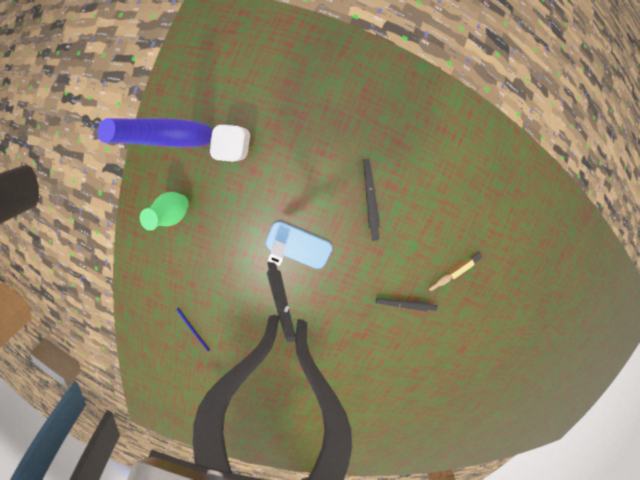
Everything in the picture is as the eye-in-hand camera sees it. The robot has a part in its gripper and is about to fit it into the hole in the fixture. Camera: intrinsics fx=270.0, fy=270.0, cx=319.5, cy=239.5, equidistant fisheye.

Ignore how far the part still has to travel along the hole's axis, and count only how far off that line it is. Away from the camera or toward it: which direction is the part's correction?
Away from the camera.

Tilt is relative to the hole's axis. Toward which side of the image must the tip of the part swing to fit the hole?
Right

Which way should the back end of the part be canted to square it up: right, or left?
It should be canted left.

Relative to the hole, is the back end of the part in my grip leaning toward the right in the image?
Yes

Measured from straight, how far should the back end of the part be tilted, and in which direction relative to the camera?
5°, toward the camera

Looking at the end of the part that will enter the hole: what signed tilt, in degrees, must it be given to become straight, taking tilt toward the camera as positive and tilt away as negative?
-5°

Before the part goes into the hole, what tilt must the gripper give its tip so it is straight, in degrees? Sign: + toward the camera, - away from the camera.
-5°

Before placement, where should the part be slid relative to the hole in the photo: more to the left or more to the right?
It should be slid more to the right.

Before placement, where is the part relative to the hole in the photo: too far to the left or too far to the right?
It's too far to the left.
